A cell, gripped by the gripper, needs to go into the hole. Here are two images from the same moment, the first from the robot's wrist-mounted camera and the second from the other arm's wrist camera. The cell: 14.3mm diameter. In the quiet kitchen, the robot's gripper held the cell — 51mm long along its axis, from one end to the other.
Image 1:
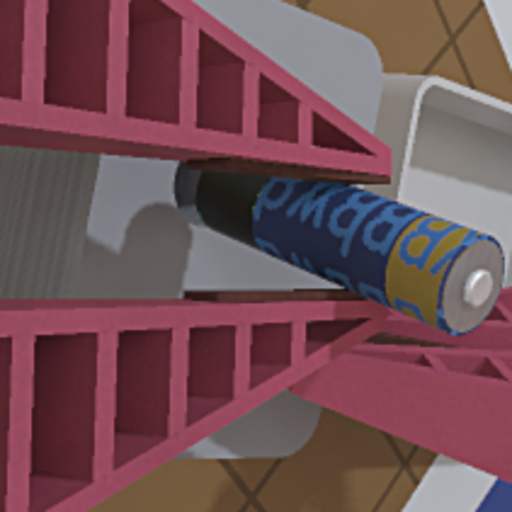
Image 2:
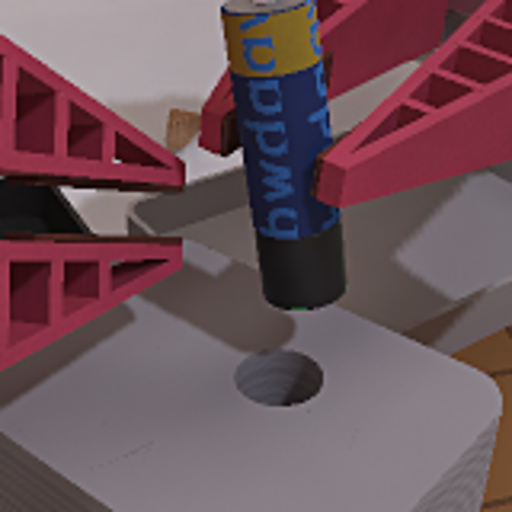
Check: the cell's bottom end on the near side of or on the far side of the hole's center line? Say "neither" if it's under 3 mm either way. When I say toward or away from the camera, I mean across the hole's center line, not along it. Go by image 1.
near side

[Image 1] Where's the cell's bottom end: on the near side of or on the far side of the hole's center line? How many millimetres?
near side, 7.7 mm

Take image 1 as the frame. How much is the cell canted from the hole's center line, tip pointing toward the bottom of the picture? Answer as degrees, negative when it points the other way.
-9

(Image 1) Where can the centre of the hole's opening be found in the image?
x=208, y=183

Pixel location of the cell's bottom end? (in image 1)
x=229, y=188

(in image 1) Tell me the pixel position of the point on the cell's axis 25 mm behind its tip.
x=340, y=233

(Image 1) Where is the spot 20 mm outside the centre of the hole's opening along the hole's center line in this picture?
x=291, y=196

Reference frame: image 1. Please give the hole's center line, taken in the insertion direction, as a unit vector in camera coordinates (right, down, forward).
[-0.76, -0.13, 0.64]

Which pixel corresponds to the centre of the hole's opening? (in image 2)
x=278, y=377

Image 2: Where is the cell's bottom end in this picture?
x=305, y=290

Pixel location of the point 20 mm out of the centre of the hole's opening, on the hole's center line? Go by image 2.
x=281, y=280

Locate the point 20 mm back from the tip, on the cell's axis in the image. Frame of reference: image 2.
x=291, y=182

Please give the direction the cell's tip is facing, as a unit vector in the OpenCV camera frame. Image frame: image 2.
[0.16, 0.90, 0.41]

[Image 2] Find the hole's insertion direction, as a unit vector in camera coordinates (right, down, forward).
[0.04, 0.87, 0.50]

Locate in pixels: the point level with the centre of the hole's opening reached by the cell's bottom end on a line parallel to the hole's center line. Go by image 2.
x=303, y=353

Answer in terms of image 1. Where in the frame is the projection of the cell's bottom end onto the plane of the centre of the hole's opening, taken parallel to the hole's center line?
x=173, y=179
